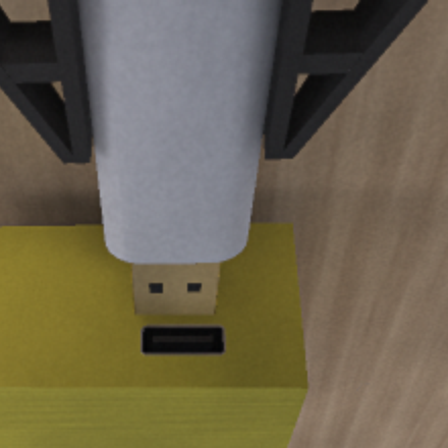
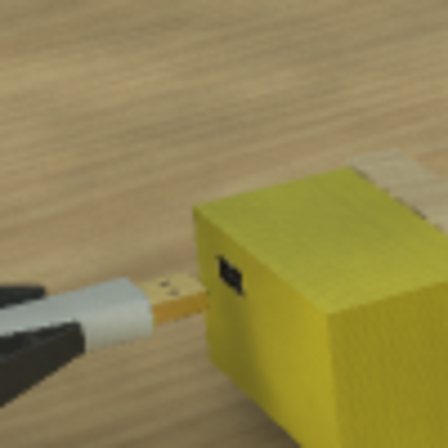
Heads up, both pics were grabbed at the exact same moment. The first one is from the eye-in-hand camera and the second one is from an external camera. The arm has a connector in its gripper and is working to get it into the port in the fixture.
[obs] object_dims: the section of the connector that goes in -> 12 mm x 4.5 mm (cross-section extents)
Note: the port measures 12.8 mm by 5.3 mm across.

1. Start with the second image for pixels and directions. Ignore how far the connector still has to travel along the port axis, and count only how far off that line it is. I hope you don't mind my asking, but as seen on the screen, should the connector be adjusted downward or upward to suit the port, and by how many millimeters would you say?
Upward, 1.2 mm
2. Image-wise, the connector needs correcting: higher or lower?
Higher
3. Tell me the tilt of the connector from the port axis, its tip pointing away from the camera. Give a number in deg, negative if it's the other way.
0
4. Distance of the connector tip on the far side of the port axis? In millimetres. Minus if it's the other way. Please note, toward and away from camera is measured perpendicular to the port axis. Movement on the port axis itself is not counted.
-1.0
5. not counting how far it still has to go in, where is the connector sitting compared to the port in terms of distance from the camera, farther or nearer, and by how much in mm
nearer, 1.0 mm
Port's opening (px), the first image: [182, 340]
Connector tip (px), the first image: [174, 304]
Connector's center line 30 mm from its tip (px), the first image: [177, 105]
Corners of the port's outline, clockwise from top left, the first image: [143, 327], [223, 326], [223, 353], [142, 353]
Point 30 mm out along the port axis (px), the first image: [188, 172]
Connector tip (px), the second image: [198, 290]
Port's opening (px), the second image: [230, 275]
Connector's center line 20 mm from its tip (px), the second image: [99, 317]
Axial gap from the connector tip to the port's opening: 7.4 mm
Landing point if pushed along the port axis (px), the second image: [233, 281]
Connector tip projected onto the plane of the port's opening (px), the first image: [174, 336]
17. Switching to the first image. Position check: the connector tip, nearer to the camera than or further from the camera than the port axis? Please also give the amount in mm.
Further, 0.7 mm
